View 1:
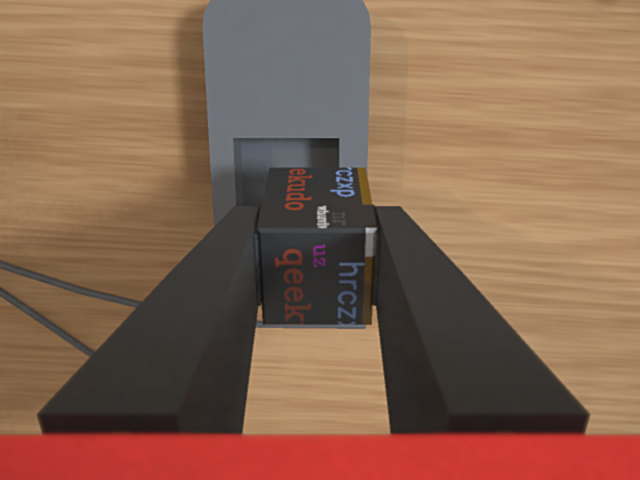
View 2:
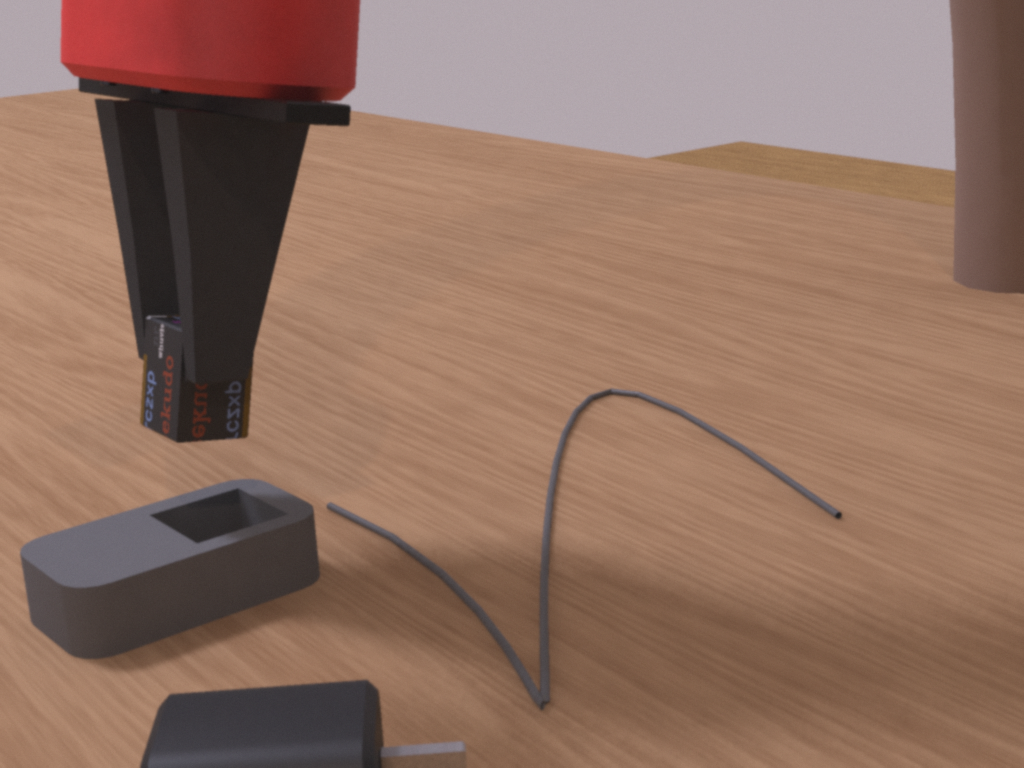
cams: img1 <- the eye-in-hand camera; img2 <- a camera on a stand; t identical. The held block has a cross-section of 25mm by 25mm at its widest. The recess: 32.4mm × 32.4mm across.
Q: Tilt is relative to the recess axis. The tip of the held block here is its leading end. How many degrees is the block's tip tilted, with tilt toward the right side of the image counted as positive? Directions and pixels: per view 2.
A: -10°
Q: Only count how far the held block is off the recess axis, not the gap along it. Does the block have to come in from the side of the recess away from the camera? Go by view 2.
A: Yes
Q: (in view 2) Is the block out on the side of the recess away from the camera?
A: Yes
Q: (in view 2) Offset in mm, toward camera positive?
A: -8.5 mm
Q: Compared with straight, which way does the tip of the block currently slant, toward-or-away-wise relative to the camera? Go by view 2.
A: Toward the camera
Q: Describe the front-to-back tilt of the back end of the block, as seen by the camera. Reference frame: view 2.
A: Leaning away from the camera
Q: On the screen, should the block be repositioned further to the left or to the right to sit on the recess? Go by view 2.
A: It should be repositioned further to the right.
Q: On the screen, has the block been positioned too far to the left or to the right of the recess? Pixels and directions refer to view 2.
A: It has been positioned too far to the left.
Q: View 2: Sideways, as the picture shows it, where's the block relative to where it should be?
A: Too far left
